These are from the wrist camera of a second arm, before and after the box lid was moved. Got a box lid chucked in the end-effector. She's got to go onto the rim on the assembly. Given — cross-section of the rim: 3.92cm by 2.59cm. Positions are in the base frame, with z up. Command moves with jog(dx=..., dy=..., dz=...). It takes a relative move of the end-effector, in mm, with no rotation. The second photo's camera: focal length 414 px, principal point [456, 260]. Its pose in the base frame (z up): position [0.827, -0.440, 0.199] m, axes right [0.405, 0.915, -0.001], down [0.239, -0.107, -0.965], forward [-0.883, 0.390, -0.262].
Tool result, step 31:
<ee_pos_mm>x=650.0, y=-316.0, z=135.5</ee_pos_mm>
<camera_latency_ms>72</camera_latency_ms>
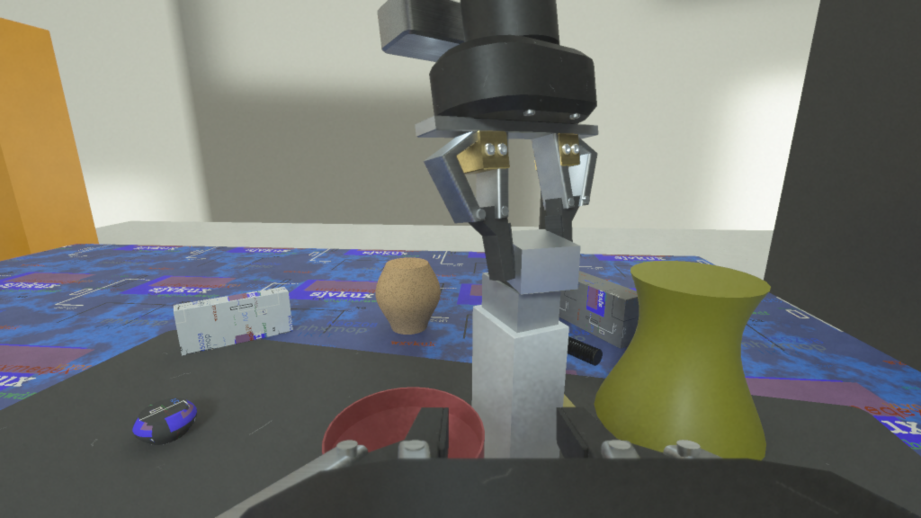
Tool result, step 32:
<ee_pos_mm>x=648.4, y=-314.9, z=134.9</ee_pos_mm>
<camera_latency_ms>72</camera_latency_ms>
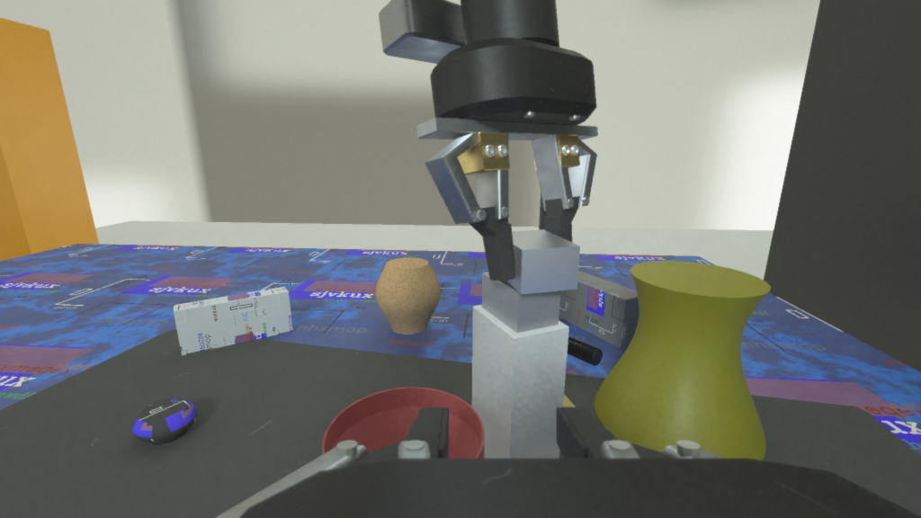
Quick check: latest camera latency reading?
72 ms

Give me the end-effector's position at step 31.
x=650.0, y=-316.0, z=135.5
